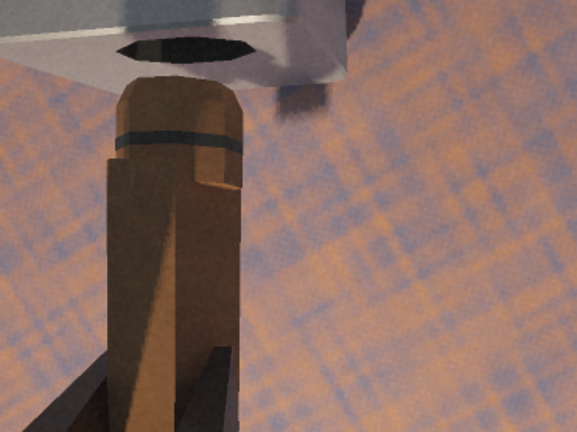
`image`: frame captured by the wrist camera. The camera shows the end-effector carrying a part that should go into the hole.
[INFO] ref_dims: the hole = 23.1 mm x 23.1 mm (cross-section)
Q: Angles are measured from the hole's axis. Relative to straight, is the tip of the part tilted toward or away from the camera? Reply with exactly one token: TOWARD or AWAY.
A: AWAY
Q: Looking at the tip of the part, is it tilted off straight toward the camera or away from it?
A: Away
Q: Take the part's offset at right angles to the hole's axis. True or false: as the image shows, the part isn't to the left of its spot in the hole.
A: False
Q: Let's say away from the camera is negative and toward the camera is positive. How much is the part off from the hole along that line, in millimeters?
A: +4.7 mm
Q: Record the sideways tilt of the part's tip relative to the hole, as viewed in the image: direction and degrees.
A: Right, 4°
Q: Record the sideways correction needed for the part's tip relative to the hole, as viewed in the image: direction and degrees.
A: Left, 4°
